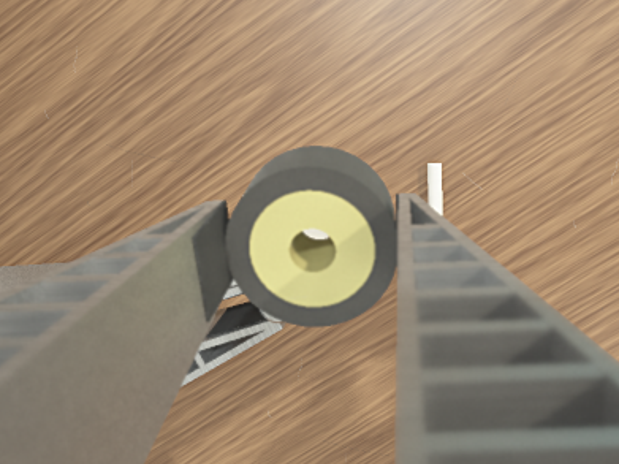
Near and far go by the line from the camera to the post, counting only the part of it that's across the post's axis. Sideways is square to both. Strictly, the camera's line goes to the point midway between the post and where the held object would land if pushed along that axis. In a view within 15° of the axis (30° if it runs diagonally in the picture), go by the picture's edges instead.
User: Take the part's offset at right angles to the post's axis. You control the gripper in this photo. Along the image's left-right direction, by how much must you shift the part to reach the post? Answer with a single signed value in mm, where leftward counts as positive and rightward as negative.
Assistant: +2 mm

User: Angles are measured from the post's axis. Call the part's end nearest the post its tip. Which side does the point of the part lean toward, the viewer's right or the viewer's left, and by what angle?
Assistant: The viewer's left, 2°

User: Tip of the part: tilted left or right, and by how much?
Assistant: Left by 2°

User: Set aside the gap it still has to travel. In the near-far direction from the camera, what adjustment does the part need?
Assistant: Move it farther from the camera.

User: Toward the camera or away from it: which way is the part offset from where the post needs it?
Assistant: Toward
